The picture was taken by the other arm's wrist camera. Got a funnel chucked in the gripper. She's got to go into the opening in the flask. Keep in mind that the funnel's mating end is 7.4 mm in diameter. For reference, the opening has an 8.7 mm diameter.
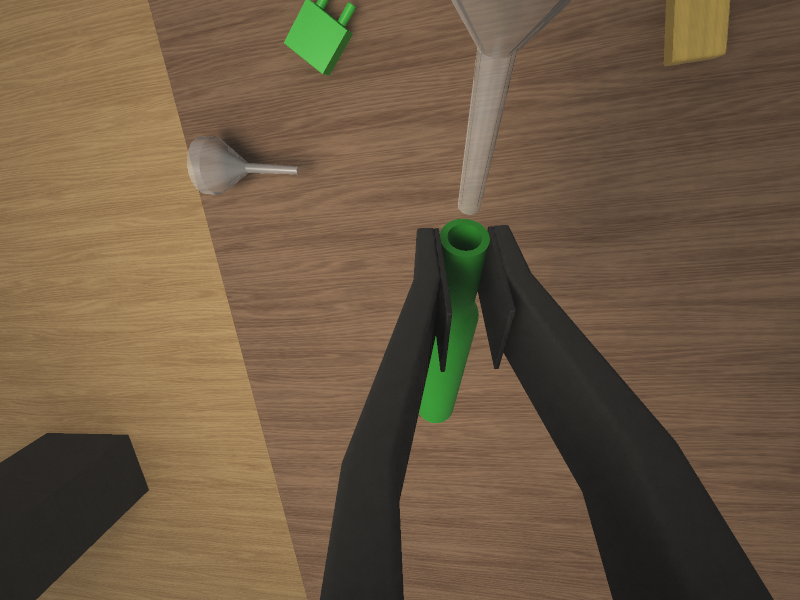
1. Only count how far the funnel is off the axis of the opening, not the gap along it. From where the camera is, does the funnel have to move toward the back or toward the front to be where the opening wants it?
front
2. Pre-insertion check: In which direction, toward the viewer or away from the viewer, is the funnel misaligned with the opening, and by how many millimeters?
Away from the viewer, 9 mm
